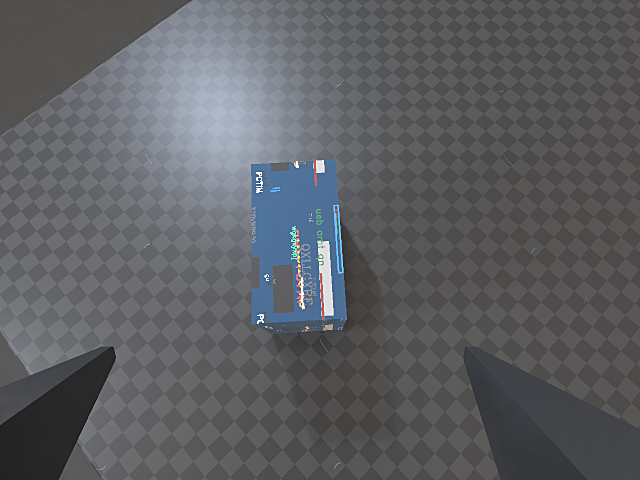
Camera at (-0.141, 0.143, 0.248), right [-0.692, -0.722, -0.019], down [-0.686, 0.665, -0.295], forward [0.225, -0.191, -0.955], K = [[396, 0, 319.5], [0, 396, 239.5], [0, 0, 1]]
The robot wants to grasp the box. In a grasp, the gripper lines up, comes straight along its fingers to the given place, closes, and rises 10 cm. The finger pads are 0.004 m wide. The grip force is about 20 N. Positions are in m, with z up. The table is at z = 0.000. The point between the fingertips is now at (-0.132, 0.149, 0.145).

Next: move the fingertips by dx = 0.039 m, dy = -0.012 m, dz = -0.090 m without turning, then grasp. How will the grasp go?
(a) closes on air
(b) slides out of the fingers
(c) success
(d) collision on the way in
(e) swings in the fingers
c

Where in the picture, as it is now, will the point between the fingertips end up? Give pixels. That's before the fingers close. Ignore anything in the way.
(268, 280)

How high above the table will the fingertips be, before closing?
0.055 m

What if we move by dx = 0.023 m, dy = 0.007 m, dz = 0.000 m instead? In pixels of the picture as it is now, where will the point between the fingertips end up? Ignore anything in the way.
(209, 304)

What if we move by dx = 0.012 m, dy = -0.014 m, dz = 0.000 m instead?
(295, 279)

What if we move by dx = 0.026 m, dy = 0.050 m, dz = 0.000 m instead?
(62, 421)

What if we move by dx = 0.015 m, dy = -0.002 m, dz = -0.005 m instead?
(258, 307)

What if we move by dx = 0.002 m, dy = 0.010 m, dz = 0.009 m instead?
(245, 377)

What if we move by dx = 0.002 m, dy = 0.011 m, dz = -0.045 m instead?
(274, 373)

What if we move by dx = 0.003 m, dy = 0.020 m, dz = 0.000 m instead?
(219, 400)

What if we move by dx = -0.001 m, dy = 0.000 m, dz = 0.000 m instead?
(290, 355)
